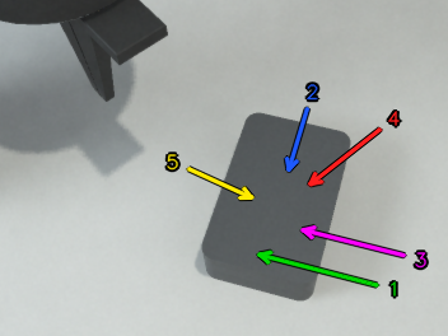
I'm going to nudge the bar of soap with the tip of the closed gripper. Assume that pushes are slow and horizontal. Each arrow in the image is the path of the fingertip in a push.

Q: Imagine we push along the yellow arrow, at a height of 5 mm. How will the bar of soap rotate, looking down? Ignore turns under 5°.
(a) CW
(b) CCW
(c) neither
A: c
